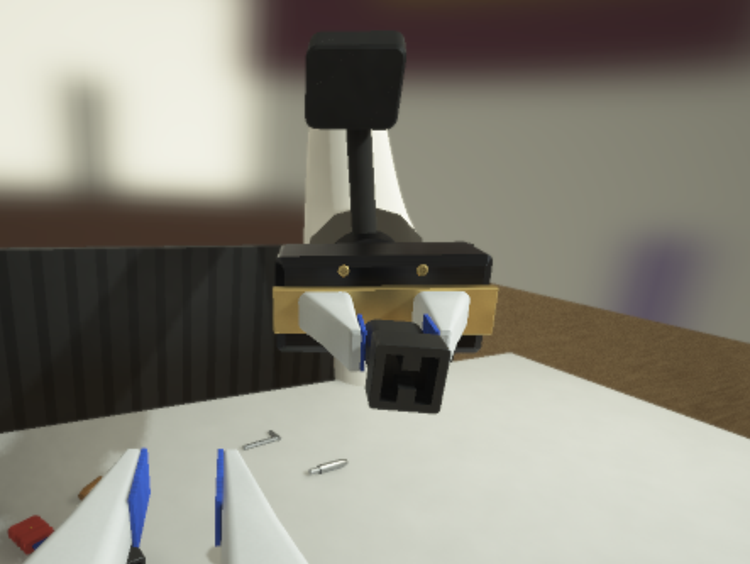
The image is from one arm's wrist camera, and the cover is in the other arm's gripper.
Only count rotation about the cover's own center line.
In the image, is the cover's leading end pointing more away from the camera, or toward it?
toward
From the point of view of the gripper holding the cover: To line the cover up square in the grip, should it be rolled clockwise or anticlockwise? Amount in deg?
4 degrees clockwise
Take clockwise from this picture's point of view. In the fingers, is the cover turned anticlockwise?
no
